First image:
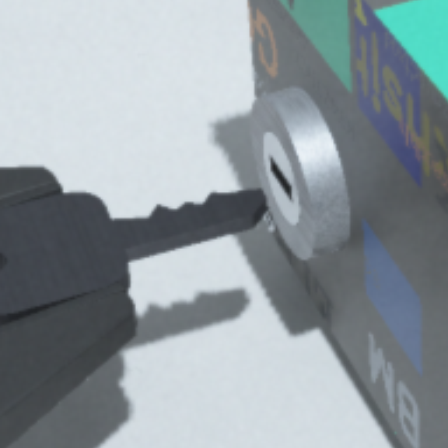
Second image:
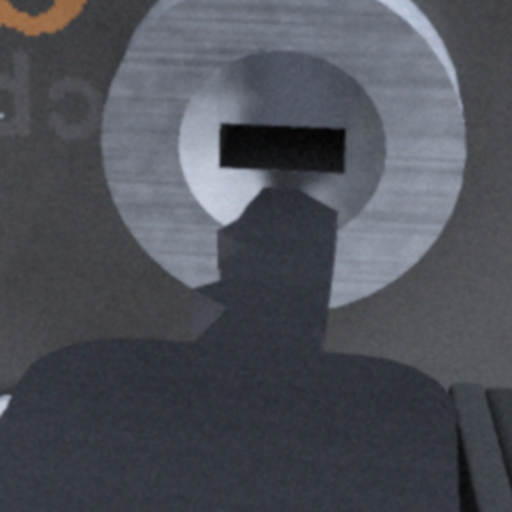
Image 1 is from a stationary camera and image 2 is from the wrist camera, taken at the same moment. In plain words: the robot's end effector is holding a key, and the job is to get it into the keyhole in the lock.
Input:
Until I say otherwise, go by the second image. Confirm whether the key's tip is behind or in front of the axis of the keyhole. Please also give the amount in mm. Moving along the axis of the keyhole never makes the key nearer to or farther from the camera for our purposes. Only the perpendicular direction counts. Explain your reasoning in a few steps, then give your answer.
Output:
The second image: tip at [280, 206], keyhole at [282, 148]
The first image: tip at [264, 199], keyhole at [281, 178]
Let g be the gap along the axis, d the offset away from the second image's camera, and s the offset to the right in the second image
s ≈ 0.3 mm
In the second image it looks 3.7 mm out along the axis: 0.39 g + 0.92 d = 3.7
In the first image it looks 3.1 mm out along the axis: 0.97 g + 0.18 d - 0.18 s = 3.1
Solving: g = 2.7 mm, d = 2.9 mm
Final answer: behind, 2.9 mm
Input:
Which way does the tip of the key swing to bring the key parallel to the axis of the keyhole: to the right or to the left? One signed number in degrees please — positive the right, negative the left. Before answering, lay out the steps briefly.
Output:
Tip at [280, 206]
30 mm back along its center line: [224, 471]
If it were straight, that would be at [250, 477]
The difference has a component of 26.7 px to the left
At about 21.5 px/mm, that's 26.7 / 21.5 = 1.2 mm
Its tail end leans asin(1.2 / 30) = 2° that way, so its tip points to the right
Final answer: -2
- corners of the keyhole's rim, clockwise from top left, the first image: [269, 152], [291, 186], [292, 204], [271, 170]
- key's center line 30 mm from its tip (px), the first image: [55, 256]
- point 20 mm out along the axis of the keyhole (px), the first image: [145, 219]
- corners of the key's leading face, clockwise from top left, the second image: [263, 186], [299, 189], [297, 225], [262, 223]
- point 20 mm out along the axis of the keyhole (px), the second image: [265, 292]
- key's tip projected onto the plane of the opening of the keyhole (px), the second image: [282, 188]
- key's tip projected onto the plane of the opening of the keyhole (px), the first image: [282, 194]
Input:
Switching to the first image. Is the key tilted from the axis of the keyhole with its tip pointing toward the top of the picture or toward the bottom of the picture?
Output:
down
